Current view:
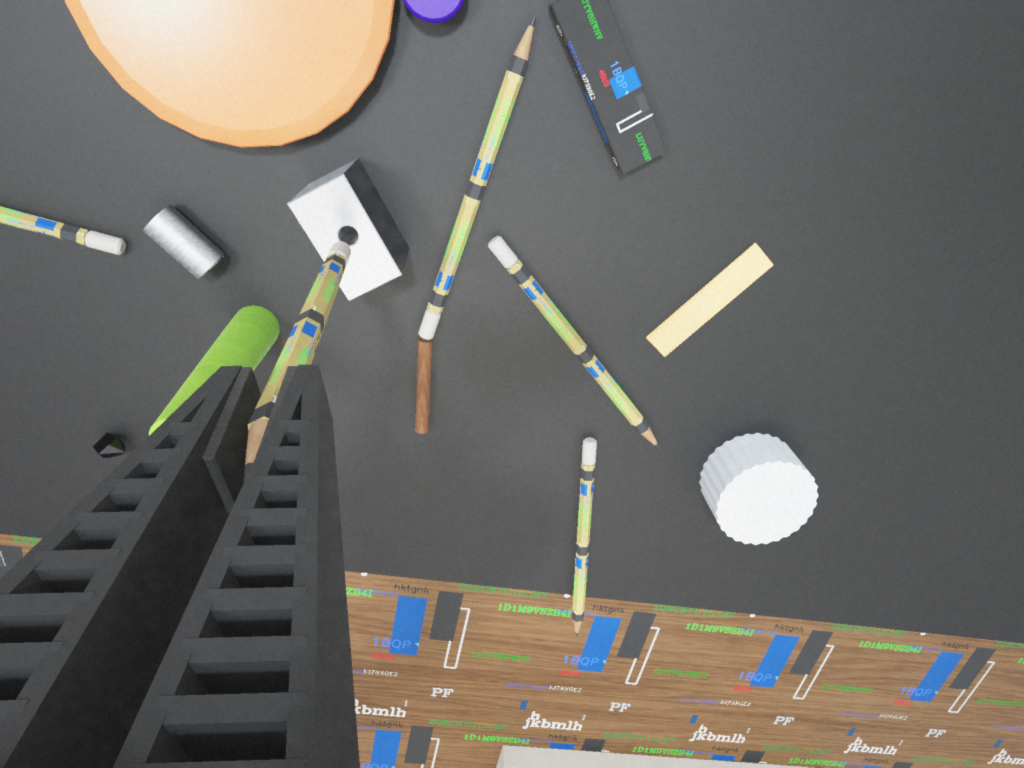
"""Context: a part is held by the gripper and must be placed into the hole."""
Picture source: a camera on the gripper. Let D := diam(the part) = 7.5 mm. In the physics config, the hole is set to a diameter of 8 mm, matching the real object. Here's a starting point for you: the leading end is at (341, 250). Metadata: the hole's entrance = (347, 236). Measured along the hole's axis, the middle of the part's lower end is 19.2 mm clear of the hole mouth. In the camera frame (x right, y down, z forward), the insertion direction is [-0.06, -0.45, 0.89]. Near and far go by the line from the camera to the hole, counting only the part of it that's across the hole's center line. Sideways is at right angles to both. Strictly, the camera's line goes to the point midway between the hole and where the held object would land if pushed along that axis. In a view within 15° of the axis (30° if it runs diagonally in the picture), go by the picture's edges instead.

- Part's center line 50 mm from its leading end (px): (322, 294)
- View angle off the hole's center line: 17 degrees
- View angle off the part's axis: 17 degrees
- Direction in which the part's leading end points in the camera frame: [-0.11, -0.45, 0.88]
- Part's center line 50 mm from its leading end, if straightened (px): (314, 294)
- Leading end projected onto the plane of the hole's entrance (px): (349, 237)

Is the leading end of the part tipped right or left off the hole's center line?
Left

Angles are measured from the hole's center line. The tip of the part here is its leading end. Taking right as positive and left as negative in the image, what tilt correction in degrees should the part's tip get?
2°
